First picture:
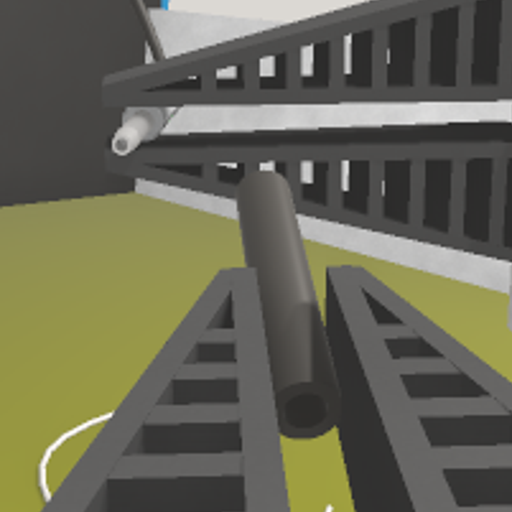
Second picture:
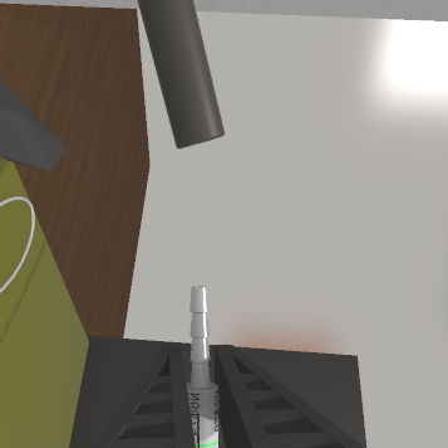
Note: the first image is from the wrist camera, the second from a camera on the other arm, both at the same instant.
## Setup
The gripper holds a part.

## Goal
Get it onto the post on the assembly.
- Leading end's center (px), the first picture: [262, 193]
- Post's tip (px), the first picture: [121, 145]
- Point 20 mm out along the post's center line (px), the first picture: [101, 167]
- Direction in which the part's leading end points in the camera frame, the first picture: [-0.08, -0.50, 0.86]
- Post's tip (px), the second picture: [199, 286]
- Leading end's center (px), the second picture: [201, 142]
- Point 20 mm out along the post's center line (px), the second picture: [198, 208]
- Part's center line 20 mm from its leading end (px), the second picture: [172, 28]
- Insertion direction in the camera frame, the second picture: [0.02, 0.99, 0.13]
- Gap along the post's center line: 30.4 mm
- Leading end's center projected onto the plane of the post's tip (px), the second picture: [202, 301]
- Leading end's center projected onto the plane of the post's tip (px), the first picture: [269, 155]
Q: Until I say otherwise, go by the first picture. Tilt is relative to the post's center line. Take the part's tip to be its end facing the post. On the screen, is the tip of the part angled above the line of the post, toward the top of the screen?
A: Yes
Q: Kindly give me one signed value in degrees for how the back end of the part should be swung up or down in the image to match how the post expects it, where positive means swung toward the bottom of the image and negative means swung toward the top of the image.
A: -15.0°
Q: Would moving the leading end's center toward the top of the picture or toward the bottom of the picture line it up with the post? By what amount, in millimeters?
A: Up, 1.7 mm
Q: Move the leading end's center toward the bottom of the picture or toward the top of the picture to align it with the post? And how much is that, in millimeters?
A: Up, 1.7 mm
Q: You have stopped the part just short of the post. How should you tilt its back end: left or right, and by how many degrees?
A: Left, 8.1°
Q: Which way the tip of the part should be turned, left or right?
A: It should be turned to the right.
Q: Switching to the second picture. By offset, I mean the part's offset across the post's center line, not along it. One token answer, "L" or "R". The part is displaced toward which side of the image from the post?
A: R
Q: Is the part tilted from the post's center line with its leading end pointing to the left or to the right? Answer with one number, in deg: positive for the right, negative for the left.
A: 14.3
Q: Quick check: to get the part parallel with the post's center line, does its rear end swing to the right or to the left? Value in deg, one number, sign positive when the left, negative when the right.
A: -14.3
